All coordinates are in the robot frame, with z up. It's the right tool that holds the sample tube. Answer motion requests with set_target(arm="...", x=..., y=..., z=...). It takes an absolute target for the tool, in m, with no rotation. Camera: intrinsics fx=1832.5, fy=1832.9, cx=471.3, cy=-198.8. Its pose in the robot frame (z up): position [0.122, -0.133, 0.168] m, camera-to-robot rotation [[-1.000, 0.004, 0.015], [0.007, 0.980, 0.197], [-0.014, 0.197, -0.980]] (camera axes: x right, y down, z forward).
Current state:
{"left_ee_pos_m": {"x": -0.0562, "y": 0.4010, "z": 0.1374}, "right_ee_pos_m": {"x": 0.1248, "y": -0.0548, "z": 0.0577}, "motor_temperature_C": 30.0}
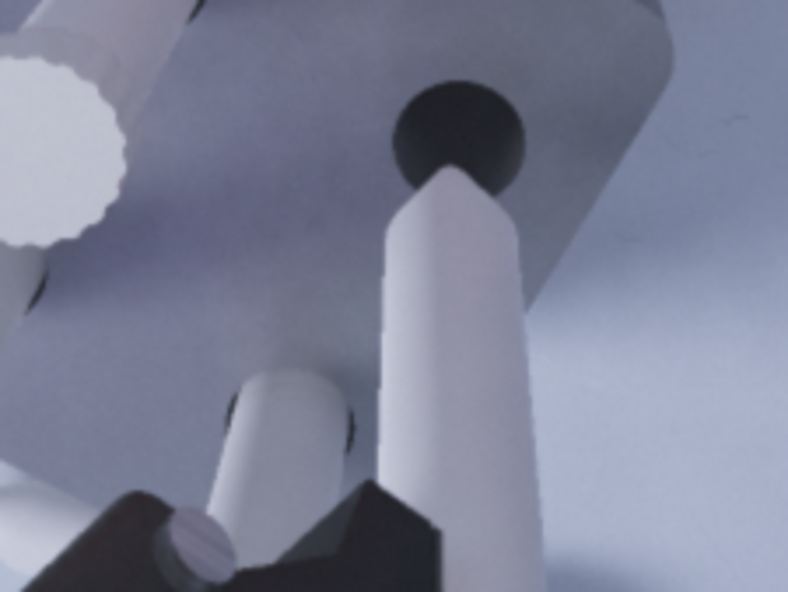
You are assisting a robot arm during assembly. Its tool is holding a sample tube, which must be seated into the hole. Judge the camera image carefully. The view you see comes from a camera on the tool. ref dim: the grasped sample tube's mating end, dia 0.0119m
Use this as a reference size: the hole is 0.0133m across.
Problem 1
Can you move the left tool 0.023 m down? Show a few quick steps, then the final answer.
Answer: Now at {"x": -0.0562, "y": 0.4010, "z": 0.1374}
Move by {"x": 0.0000, "y": 0.0000, "z": -0.0230}
x: -0.0562 + 0.0000 = -0.0562
y: 0.4010 + 0.0000 = 0.4010
z: 0.1374 - 0.0230 = 0.1144
Answer: set_target(arm="left", x=-0.0562, y=0.4010, z=0.1144)
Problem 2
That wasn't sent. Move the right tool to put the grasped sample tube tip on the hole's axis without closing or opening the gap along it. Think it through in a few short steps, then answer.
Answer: Now at {"x": 0.1248, "y": -0.0548, "z": 0.0577}
Move by {"x": -0.0007, "y": -0.0003, "z": 0.0000}
x: 0.1248 - 0.0007 = 0.1241
y: -0.0548 - 0.0003 = -0.0551
z: 0.0577 + 0.0000 = 0.0577
Answer: set_target(arm="right", x=0.1241, y=-0.0551, z=0.0577)
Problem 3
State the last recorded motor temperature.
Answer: 30.0 C
